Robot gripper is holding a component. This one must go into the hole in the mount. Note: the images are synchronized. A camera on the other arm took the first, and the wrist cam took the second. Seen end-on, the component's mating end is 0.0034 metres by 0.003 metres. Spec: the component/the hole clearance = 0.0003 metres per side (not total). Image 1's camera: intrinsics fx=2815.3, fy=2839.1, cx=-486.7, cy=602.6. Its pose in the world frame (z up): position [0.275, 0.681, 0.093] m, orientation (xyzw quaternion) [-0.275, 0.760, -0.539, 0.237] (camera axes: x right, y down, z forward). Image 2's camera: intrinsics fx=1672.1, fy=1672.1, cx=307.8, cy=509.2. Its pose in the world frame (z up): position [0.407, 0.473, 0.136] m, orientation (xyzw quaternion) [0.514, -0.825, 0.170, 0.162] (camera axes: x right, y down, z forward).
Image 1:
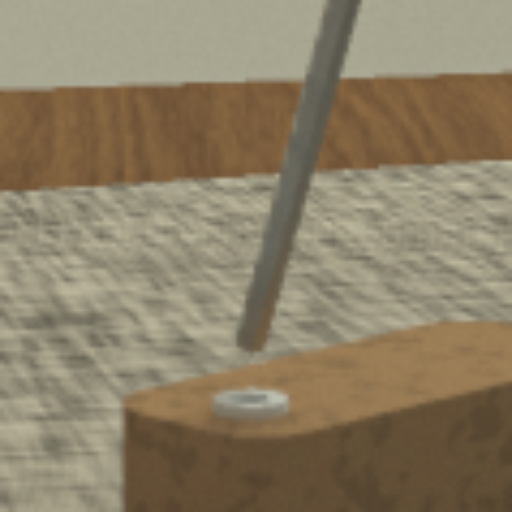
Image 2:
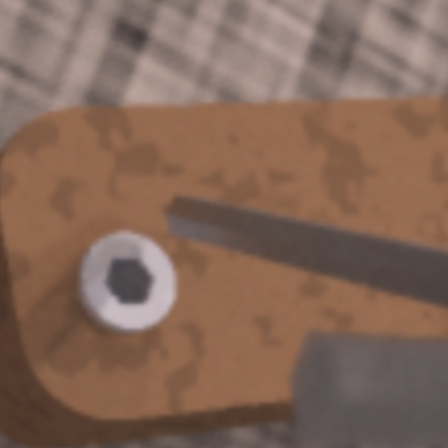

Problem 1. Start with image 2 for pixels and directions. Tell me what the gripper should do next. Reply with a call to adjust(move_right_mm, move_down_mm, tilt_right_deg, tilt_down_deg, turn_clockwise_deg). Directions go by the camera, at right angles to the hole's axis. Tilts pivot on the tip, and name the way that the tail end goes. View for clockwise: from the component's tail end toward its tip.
adjust(-2.6, 4.3, -1, -20, -8)
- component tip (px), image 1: [249, 346]
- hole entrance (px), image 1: [250, 398]
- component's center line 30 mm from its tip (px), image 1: [319, 88]
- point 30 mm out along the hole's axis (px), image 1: [255, 110]
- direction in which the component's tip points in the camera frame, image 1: [-0.08, 0.80, 0.60]
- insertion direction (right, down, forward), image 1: [0.06, 0.95, 0.31]
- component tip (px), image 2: [183, 215]
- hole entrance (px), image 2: [129, 280]
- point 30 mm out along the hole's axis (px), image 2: [300, 165]
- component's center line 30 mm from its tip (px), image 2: [368, 259]
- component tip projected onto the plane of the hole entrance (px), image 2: [162, 230]
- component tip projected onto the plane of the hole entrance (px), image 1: [248, 386]

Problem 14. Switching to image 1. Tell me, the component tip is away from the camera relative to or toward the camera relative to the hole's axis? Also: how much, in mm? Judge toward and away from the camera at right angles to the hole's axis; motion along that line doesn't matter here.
away, 5 mm

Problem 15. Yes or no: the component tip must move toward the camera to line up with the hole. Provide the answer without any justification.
yes
